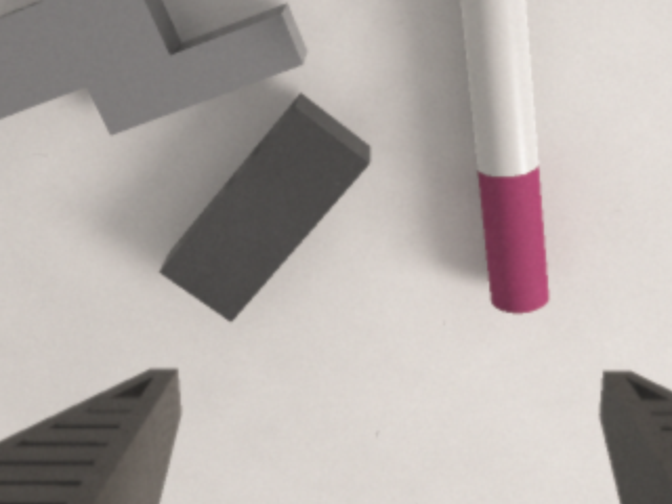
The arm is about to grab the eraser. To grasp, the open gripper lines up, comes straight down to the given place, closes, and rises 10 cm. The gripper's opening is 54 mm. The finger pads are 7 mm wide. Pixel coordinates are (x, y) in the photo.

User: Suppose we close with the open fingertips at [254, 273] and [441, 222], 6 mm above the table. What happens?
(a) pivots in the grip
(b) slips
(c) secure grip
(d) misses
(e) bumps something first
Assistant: e
